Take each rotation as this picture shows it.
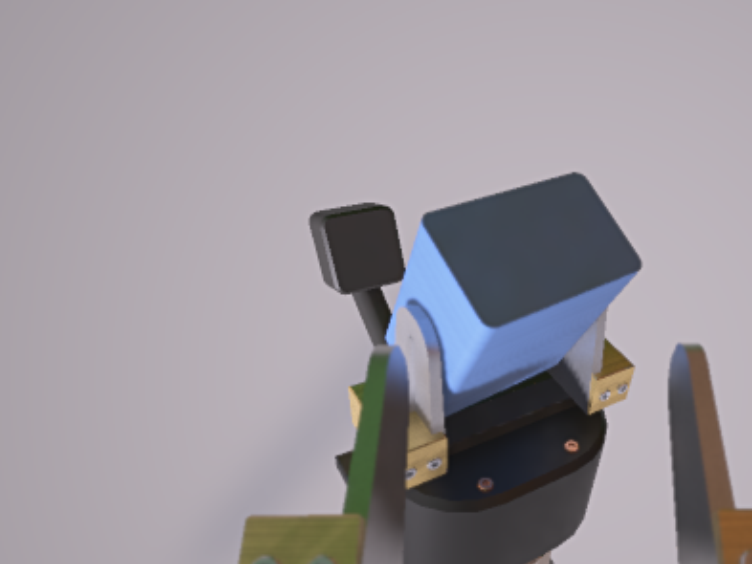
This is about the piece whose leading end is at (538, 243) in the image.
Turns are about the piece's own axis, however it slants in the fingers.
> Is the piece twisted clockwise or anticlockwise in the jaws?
anticlockwise
